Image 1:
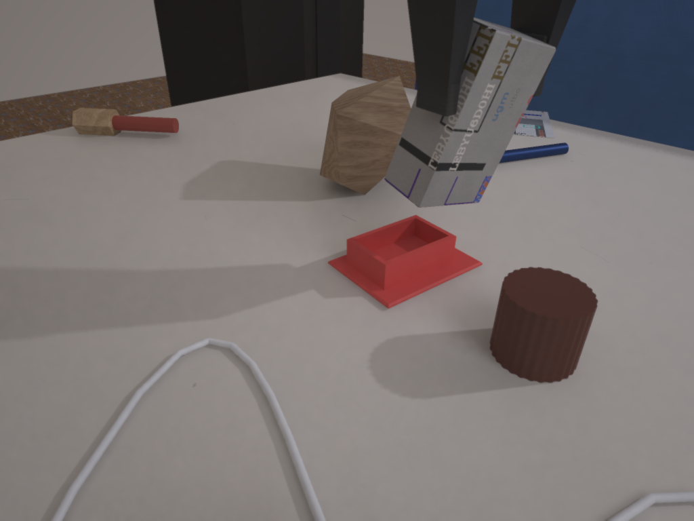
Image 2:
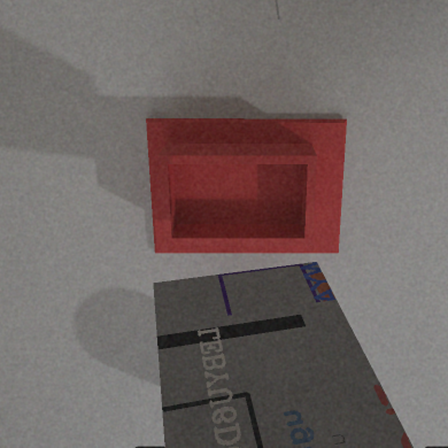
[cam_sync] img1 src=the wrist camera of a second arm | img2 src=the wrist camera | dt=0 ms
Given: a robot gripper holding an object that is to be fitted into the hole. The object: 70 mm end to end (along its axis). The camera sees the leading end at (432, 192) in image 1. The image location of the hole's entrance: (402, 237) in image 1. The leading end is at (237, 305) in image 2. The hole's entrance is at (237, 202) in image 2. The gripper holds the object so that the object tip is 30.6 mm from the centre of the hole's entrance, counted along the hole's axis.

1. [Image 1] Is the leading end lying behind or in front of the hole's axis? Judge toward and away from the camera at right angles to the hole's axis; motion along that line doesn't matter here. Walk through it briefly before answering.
Image 1: leading end at (432, 192), hole at (402, 237)
Image 2: leading end at (237, 305), hole at (237, 202)
Let g be the gap along the axis, d the offset away from image 1's camera, and s the offset to the right in image 1
s ≈ 12.1 mm
In image 1 it looks 21.3 mm out along the axis: 0.88 g + 0.48 d - 0.01 s = 21.3
In image 2 it looks 26.5 mm out along the axis: 0.37 g - 0.69 d + 0.62 s = 26.5
Solving: g = 30.5 mm, d = -11.2 mm
=> In front
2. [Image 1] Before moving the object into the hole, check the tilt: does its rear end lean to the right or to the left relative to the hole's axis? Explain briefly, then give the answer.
Leading end at (432, 192)
50 mm back along its center line: (481, 81)
If it were straight, that would be at (445, 75)
The difference has a component of 36.9 px to the right
At about 2.58 px/mm, that's 36.9 / 2.58 = 14.3 mm
Its rear end leans asin(14.3 / 50) = 17° that way, so its leading end points to the left
=> Right
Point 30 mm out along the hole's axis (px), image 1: (406, 181)
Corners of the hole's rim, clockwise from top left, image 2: (167, 164), (307, 164), (304, 238), (171, 238)
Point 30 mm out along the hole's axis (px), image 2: (234, 247)
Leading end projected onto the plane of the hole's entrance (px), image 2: (239, 250)
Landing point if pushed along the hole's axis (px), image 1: (425, 251)
